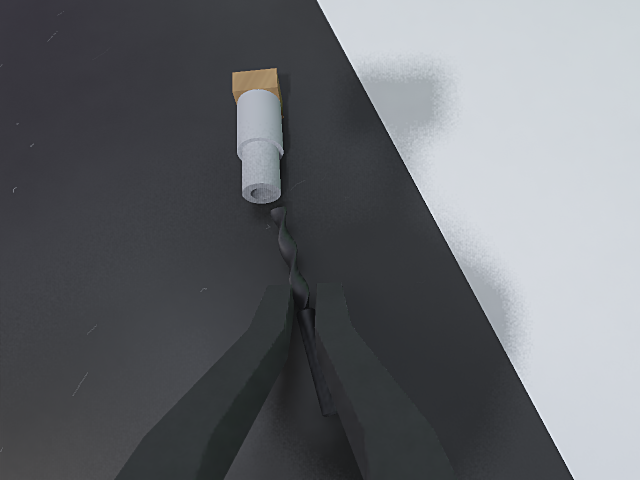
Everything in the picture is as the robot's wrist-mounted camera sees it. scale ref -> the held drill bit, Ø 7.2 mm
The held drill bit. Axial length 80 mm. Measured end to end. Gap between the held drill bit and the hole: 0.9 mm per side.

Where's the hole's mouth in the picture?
[261, 193]
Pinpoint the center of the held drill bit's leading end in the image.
[277, 209]
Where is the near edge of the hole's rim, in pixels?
[261, 187]
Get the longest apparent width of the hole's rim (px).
22 px
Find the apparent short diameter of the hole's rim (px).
11 px
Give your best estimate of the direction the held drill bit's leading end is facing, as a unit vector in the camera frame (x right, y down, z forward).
[-0.27, -0.87, 0.42]
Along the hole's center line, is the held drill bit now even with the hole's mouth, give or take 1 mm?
no
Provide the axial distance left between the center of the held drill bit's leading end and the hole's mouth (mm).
7.4 mm
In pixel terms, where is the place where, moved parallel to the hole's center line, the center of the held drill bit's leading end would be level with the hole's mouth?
[277, 194]
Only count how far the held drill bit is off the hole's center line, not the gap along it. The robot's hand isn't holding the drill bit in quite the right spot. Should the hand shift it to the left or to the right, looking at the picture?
It should shift it to the left.
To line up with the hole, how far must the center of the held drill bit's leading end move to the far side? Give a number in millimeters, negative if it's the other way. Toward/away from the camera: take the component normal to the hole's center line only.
-0.6
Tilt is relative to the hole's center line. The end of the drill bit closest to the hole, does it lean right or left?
It leans left.
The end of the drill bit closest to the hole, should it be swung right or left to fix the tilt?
It should be swung right.
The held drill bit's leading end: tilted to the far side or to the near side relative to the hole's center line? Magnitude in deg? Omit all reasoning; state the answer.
far side, 2.1°
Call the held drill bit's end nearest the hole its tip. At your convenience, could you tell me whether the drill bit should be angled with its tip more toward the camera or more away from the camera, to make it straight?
Toward
